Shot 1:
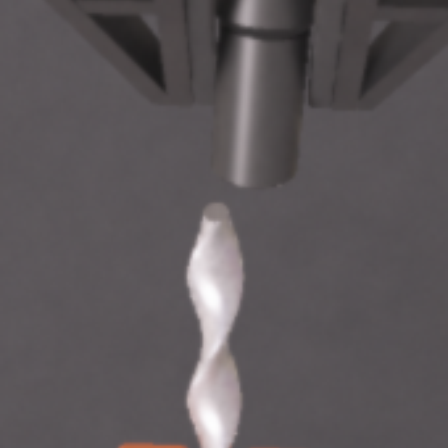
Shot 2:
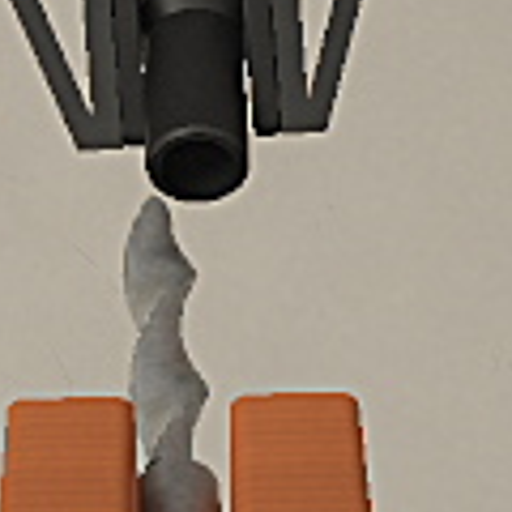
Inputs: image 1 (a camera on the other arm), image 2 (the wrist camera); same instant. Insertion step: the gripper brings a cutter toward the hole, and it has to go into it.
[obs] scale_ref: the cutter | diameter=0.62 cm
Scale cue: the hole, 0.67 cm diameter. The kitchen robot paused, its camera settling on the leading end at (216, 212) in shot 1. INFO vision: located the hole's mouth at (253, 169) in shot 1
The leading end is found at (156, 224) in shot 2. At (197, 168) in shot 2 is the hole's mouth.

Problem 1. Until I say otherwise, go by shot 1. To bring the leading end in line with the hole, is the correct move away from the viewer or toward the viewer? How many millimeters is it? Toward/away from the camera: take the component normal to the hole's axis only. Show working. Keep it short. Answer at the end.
Shot 1: leading end at (216, 212), hole at (253, 169)
Shot 2: leading end at (156, 224), hole at (197, 168)
Let g be the gap along the axis, d the offset away from shot 1's camera, and s the offset to the right in shot 1
s ≈ -3.8 mm
In shot 1 it looks 4.9 mm out along the axis: 0.88 g - 0.48 d - 0.01 s = 4.9
In shot 2 it looks 4.7 mm out along the axis: 0.68 g + 0.73 d - 0.02 s = 4.7
Solving: g = 6.0 mm, d = 0.8 mm
Answer: toward, 0.8 mm
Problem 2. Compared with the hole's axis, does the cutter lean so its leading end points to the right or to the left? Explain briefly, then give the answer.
Leading end at (216, 212)
20 mm back along its center line: (214, 376)
If it were straight, that would be at (207, 360)
The difference has a component of 8.6 px to the right
At about 8.6 px/mm, that's 8.6 / 8.6 = 1.0 mm
Its rear end leans asin(1.0 / 20) = 3° that way, so its leading end points to the left
Answer: left
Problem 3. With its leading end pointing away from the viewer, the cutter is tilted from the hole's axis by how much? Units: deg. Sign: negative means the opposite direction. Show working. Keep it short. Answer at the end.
Leading end at (216, 212)
20 mm back along its center line: (214, 376)
If it were straight, that would be at (207, 360)
The difference has a component of 18.4 px toward the viewer
At about 5.13 px/mm, that's 18.4 / 5.13 = 3.6 mm
Its rear end leans asin(3.6 / 20) = 10° that way, so its leading end points away from the viewer
Answer: 10
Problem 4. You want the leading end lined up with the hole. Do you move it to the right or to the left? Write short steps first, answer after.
Leading end at (216, 212), hole at (253, 169)
Gap along the axis ≈ 6.0 mm
Pushed straight in, it lands at (218, 163)
Its miss has a component of 35.3 px to the left
Scale that way ≈ 9.42 px/mm
Offset = 35.3 / 9.42 = 3.7 mm
Answer: right
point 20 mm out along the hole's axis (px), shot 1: (242, 324)
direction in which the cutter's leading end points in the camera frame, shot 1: [0.02, -0.90, -0.44]
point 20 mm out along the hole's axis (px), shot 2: (202, 336)
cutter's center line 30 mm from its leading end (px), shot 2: (173, 448)
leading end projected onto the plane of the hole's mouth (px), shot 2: (155, 177)
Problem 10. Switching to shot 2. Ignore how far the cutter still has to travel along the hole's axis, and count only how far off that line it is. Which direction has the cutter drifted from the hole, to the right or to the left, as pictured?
It has drifted to the left.
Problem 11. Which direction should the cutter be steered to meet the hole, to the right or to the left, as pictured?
It should be steered to the right.
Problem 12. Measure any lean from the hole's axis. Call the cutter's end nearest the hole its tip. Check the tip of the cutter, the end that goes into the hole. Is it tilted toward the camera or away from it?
Away from it
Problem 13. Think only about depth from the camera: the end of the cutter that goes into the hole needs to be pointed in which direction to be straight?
Toward the camera
